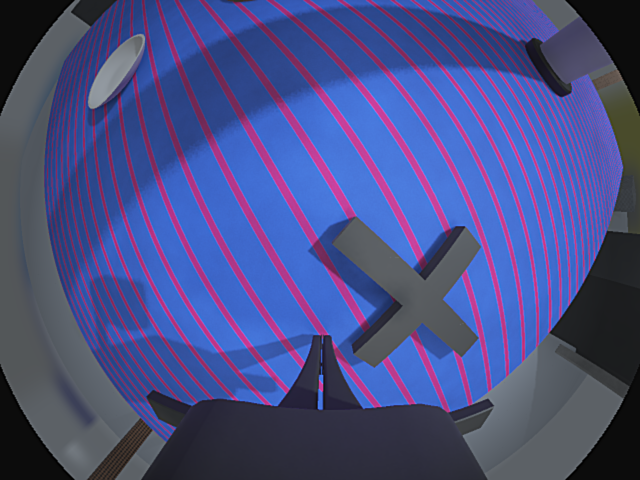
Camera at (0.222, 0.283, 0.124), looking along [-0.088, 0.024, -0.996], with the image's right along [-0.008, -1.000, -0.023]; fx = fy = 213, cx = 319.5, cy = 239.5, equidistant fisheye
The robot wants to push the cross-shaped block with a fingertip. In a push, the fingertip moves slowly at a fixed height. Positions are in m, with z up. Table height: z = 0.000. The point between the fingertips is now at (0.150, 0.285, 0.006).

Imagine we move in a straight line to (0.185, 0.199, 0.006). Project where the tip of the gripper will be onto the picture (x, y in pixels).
(453, 278)

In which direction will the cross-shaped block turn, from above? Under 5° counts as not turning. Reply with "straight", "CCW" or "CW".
CW
